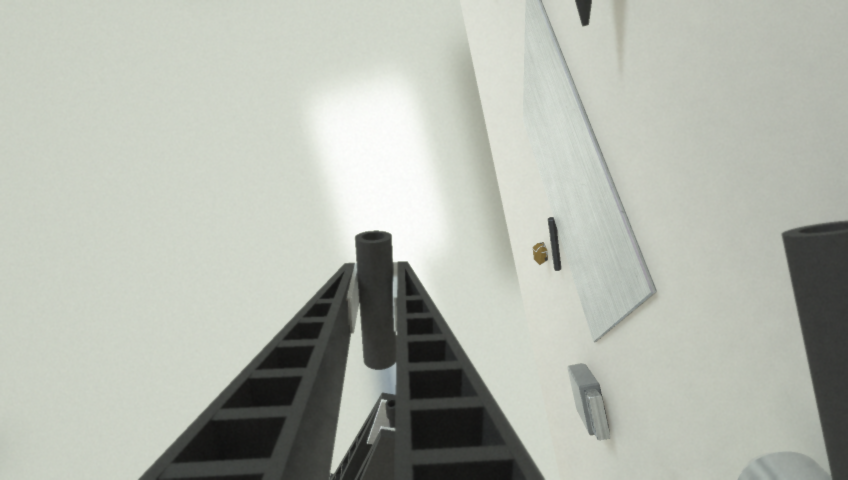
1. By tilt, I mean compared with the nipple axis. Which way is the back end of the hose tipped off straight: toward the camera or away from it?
The back end is tipped away from the camera.

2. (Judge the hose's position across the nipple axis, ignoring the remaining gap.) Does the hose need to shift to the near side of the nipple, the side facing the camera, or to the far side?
far

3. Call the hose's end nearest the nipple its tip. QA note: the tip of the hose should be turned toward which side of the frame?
Right
